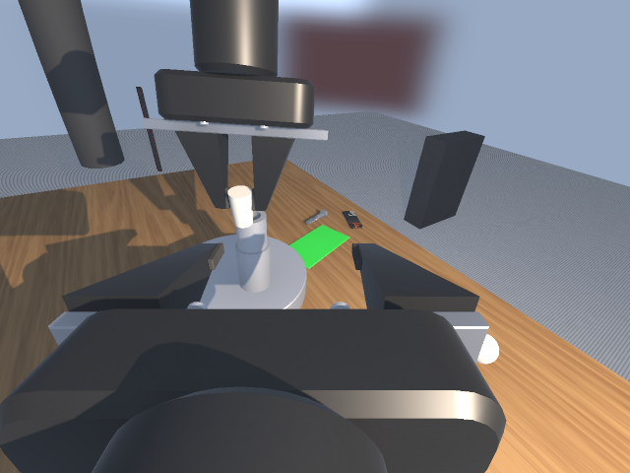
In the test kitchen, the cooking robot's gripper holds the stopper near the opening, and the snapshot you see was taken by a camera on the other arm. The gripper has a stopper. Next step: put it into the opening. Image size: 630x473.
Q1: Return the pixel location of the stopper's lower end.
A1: [243, 222]
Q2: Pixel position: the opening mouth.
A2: [250, 215]
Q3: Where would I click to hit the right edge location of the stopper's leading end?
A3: [252, 221]
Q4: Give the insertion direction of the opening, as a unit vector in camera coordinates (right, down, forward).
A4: [-0.06, 0.83, 0.56]
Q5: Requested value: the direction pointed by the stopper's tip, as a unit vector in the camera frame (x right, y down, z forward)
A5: [-0.06, 0.76, 0.65]
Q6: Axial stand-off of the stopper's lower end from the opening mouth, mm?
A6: 0.9 mm
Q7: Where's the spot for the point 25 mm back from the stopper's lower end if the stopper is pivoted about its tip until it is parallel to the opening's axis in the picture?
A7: [240, 189]
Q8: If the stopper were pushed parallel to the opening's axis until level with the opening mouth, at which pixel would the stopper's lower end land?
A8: [243, 223]
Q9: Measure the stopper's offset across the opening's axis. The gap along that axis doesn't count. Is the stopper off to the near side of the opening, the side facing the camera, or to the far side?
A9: near
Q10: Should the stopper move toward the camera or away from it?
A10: away
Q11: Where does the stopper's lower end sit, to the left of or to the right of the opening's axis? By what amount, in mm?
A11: left, 5.2 mm
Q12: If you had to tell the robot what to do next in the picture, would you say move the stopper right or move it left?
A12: I'd say move it right.
